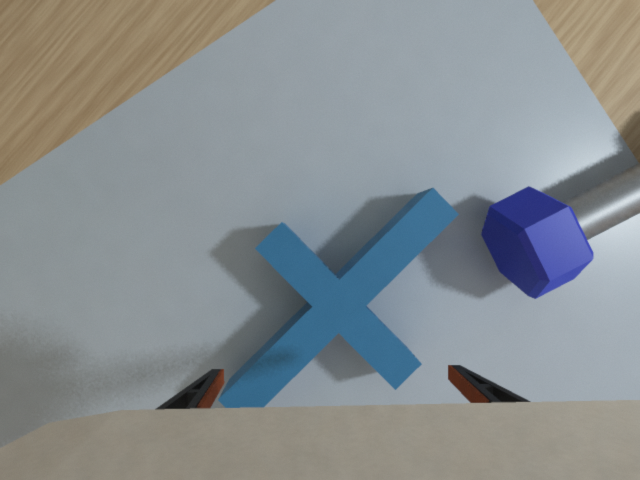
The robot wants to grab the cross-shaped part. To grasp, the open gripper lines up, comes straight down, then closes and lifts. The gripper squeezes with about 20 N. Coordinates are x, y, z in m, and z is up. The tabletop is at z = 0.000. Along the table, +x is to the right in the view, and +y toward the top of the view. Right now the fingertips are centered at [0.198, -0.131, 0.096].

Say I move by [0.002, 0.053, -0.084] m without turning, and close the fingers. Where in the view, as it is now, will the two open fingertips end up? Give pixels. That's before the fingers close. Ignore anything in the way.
[258, 231] and [402, 230]

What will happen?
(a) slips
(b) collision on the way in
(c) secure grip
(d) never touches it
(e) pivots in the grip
b

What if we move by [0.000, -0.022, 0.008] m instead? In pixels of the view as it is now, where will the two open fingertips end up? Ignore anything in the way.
[220, 446] and [454, 440]

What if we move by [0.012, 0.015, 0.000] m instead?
[258, 334] and [481, 331]
